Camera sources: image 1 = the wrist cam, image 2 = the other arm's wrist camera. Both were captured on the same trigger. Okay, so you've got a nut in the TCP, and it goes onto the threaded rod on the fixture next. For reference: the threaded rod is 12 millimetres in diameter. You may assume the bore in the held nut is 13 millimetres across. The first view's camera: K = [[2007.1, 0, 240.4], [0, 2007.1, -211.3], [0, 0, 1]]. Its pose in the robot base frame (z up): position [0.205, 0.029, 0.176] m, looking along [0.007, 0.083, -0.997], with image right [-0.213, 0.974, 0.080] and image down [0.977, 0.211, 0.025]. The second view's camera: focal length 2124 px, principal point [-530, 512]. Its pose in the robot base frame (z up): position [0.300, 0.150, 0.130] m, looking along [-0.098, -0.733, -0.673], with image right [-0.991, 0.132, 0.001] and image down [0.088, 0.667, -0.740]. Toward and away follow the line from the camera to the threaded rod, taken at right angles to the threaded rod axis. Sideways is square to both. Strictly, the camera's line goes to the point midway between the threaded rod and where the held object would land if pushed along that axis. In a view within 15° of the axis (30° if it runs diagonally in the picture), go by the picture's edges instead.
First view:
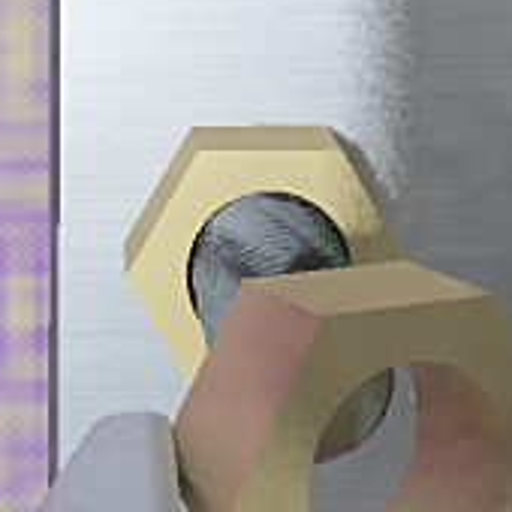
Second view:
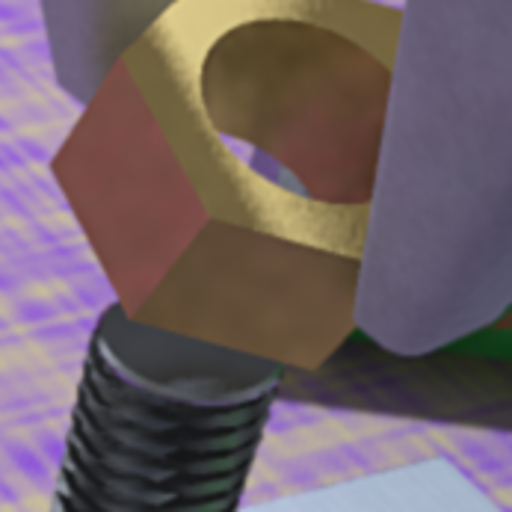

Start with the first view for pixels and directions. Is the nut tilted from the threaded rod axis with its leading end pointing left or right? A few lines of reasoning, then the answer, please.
Leading end at [324, 429]
10 mm back along its center line: [409, 477]
If it were straight, that would be at [346, 491]
The difference has a component of 64.4 px right
At about 18.09 px/mm, that's 64.4 / 18.09 = 3.6 mm
Its rear end leans asin(3.6 / 10) = 21° that way, so its leading end points left
Final answer: left
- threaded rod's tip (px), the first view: [306, 379]
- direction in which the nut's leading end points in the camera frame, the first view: [-0.44, 0.02, 0.90]
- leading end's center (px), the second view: [224, 217]
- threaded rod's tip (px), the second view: [190, 339]
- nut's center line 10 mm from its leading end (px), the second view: [309, 111]
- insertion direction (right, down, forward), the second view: [0.00, 0.74, 0.67]
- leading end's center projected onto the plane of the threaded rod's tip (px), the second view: [189, 339]
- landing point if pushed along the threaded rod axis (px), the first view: [307, 380]
